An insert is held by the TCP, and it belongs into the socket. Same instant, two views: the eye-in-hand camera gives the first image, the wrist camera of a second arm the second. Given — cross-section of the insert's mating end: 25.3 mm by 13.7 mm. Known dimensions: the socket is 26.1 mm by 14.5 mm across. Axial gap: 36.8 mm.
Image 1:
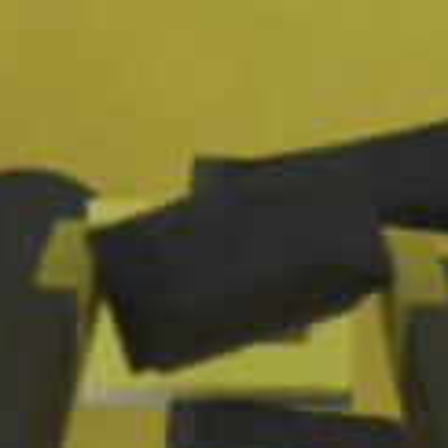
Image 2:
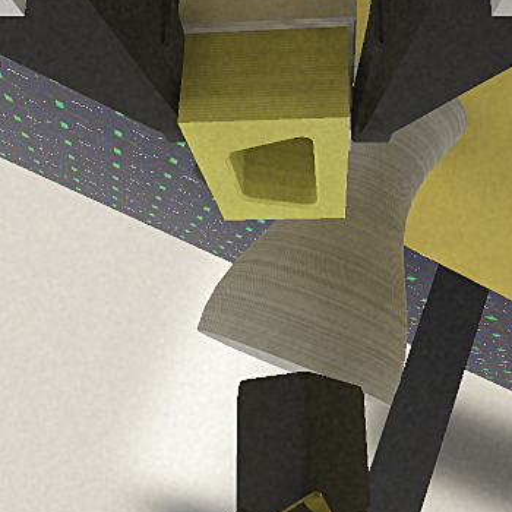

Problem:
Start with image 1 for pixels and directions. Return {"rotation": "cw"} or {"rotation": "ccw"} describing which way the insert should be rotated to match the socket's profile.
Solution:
{"rotation": "cw"}
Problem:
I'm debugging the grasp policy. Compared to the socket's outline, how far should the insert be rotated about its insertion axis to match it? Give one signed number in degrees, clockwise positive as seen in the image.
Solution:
20°
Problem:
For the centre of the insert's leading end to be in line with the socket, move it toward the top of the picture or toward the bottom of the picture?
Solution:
Up
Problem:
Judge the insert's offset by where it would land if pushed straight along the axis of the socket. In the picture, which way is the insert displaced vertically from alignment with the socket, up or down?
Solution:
Down
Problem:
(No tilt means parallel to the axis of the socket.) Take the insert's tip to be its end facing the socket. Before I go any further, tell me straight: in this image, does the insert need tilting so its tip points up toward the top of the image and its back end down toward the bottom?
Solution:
No
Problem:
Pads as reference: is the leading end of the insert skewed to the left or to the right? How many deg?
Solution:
0 degrees
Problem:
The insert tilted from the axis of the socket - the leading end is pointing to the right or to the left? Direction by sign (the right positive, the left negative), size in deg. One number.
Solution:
0
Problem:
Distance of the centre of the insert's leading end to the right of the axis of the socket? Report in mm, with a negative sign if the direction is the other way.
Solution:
2.8
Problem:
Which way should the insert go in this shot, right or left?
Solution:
It should go left.
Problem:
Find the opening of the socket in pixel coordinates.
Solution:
(218, 292)
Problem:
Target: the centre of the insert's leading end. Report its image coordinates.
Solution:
(240, 288)
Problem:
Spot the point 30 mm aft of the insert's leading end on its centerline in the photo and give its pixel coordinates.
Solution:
(241, 253)
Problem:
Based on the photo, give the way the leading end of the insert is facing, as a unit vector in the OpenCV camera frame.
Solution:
[0.00, 0.13, 0.99]
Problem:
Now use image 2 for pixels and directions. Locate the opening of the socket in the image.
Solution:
(275, 178)
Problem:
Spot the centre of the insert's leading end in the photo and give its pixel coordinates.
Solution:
(299, 382)
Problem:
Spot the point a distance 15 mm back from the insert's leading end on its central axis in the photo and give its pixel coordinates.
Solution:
(301, 487)
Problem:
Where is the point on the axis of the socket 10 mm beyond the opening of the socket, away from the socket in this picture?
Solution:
(274, 229)
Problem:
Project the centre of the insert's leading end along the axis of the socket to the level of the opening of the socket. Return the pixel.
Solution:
(300, 170)
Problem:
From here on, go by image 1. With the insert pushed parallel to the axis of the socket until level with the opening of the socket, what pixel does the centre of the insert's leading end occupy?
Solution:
(238, 326)
